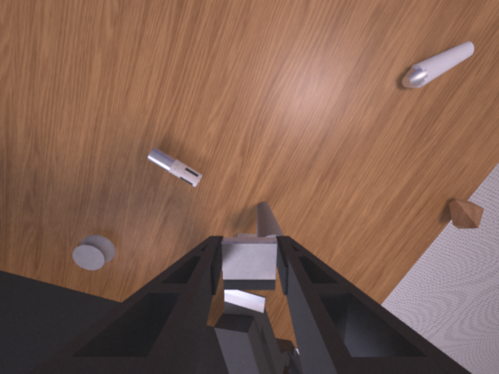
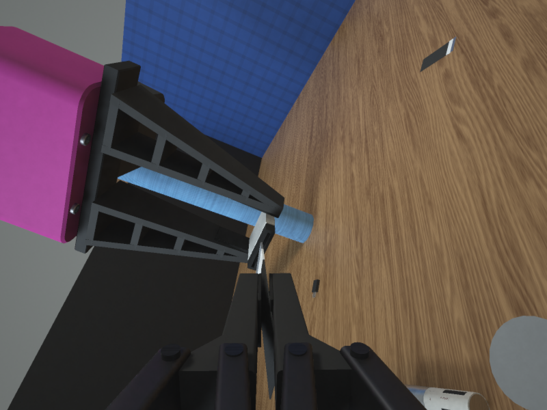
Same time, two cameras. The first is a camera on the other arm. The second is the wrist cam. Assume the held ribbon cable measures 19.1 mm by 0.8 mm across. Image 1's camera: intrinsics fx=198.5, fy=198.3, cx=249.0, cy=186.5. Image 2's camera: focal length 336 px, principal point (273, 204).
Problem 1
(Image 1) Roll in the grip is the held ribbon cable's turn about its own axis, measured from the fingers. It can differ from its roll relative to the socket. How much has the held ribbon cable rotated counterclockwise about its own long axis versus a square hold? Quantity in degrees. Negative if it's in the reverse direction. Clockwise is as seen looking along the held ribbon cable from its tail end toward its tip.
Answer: -7
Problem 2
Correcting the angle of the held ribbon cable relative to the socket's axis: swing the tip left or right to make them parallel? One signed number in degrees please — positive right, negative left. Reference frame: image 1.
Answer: -3
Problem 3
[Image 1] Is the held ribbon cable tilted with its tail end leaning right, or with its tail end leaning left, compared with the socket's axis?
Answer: left
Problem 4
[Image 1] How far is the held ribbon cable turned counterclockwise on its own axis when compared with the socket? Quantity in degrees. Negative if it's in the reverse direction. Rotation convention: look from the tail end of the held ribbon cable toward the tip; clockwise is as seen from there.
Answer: 15
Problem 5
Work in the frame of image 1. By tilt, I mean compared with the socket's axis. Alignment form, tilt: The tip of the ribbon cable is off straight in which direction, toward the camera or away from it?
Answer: The tip is off straight by 8° toward the camera.
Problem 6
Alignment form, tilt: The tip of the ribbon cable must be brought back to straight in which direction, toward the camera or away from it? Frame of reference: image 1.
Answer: The tip must be brought back 8° away from the camera.
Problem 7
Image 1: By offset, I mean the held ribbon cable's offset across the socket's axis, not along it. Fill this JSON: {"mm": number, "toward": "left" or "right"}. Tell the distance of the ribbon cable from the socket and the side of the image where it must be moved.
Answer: {"mm": 2.3, "toward": "right"}
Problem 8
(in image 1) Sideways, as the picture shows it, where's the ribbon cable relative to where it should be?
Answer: Too far left
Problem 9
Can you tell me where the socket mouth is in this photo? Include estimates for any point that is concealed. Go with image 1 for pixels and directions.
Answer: (249, 286)
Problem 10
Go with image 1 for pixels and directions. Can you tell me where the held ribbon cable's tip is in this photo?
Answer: (244, 291)
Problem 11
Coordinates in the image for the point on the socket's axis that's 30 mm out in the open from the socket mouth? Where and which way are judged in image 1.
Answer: (249, 335)
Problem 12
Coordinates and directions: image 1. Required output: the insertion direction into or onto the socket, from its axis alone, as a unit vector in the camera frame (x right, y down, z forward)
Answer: [0.00, -0.95, -0.30]
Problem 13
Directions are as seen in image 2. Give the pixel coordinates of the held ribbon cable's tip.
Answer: (258, 258)
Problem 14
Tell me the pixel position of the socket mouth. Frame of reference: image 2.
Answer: (260, 250)
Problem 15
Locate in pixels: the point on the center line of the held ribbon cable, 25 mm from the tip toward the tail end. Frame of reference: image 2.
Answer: (264, 306)
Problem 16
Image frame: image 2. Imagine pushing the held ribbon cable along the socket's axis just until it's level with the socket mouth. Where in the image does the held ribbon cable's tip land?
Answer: (259, 254)
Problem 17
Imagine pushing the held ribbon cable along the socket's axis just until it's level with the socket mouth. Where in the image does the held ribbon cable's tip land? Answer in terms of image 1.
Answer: (244, 286)
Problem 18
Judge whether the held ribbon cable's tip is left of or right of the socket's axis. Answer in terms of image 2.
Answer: left
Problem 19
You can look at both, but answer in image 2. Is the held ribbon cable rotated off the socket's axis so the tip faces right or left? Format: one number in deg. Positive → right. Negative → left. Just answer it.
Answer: -6
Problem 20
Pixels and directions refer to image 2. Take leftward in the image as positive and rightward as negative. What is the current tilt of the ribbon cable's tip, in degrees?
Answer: 6°
